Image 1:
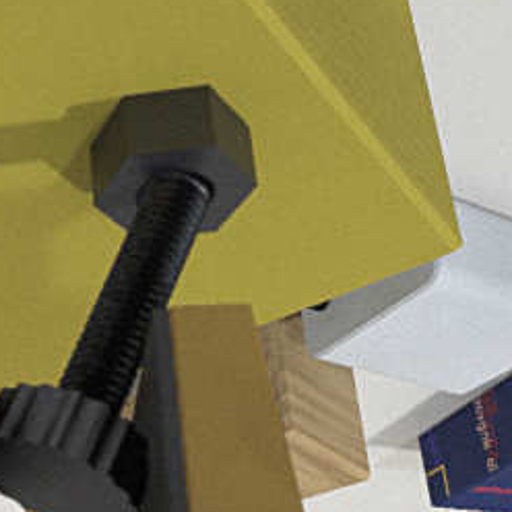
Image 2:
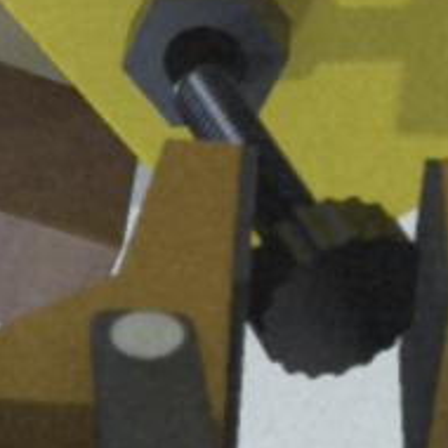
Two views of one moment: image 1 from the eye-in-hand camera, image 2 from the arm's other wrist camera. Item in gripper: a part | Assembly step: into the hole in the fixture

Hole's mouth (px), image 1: (174, 196)
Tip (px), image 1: (180, 193)
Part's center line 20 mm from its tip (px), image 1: (102, 369)
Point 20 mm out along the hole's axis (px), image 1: (194, 387)
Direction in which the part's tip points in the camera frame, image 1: [0.38, -0.83, 0.40]
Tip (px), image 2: (201, 90)
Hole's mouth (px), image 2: (205, 62)
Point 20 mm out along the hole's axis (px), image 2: (190, 188)
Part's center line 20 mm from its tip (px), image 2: (288, 220)
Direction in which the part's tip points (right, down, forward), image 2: [-0.41, -0.60, 0.69]
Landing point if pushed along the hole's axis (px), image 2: (202, 83)
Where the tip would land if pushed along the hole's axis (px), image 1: (179, 181)
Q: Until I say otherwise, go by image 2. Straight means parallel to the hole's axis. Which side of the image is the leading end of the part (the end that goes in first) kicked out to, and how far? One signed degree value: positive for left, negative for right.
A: 24°
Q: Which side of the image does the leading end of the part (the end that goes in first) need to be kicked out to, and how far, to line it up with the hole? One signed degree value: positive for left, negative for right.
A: -24°
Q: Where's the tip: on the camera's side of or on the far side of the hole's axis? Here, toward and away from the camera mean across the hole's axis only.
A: Far side
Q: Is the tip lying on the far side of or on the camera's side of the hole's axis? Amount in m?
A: 0.0022 m to the far side
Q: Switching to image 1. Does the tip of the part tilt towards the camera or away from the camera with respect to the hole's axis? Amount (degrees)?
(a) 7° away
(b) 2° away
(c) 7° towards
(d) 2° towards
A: a
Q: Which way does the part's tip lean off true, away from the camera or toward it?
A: Away
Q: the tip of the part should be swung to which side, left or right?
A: left
